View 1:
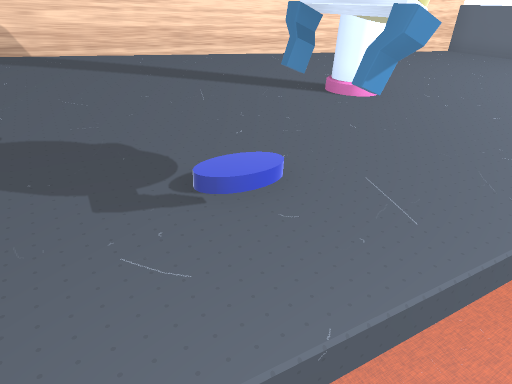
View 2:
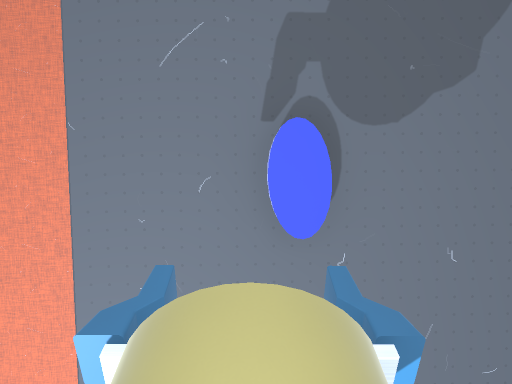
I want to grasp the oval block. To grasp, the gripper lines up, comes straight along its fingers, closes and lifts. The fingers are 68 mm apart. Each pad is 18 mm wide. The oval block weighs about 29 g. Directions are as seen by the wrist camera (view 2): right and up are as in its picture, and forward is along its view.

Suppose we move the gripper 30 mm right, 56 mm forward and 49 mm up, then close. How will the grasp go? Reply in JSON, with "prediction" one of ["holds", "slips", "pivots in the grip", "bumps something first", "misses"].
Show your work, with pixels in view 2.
Open fingertips: (245, 178) and (356, 178)
Their height above the table: 21 mm
Way in: clear.
Between the pads: nothing. They close 5 mm short of it.
Answer: {"prediction": "misses"}

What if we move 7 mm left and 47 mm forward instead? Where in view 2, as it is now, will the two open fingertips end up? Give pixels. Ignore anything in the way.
(181, 262) and (297, 262)
